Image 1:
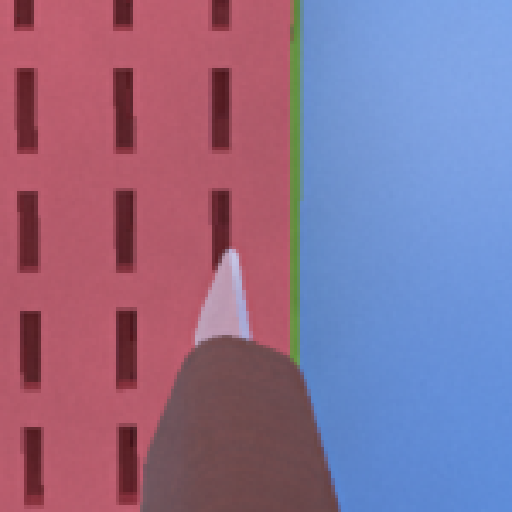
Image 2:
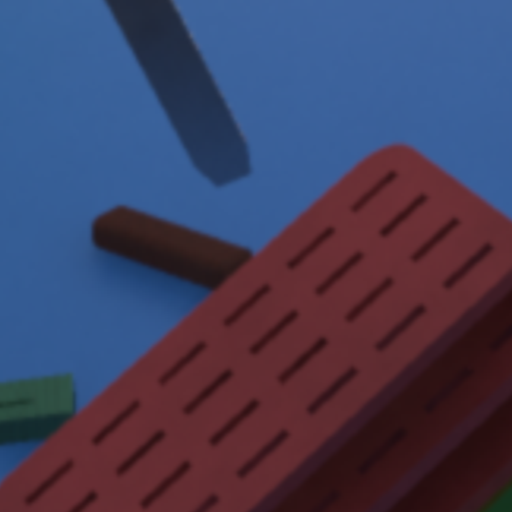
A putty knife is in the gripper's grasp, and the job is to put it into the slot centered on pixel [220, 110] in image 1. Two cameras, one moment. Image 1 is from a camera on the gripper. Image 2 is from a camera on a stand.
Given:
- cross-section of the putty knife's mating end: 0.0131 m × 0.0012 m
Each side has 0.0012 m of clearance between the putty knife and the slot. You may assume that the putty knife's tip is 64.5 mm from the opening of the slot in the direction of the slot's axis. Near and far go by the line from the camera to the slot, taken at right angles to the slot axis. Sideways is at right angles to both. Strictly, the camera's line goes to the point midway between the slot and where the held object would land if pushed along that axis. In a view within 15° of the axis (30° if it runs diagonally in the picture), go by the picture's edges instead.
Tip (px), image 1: (214, 283)
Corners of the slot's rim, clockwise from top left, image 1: (210, 68), (230, 68), (230, 152), (210, 152)
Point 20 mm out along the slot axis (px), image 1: (215, 139)
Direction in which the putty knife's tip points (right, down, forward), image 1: [-0.14, -0.01, 0.99]
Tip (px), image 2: (234, 180)
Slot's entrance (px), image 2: (400, 327)
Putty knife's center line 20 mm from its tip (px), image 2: (199, 114)
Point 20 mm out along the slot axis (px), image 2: (359, 274)
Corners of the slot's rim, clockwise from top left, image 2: (373, 346), (420, 303), (427, 309), (380, 352)
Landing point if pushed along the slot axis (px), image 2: (375, 357)
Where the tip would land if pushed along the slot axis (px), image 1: (230, 161)

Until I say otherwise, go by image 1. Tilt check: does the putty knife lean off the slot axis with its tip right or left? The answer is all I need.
Left

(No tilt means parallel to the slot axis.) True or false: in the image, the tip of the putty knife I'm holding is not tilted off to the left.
False

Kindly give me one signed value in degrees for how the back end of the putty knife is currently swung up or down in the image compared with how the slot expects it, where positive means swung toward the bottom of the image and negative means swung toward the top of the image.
-8.5°

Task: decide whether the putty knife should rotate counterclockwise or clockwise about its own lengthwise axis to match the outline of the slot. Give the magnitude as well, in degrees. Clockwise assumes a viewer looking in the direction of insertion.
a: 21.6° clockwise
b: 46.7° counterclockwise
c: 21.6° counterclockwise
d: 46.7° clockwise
c

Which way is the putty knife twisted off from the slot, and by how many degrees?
Clockwise, 21.6°

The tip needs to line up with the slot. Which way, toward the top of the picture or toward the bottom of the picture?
Up

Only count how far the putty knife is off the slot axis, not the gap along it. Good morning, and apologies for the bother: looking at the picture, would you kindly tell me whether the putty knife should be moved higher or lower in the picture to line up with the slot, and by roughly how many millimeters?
Higher, by 9.5 mm
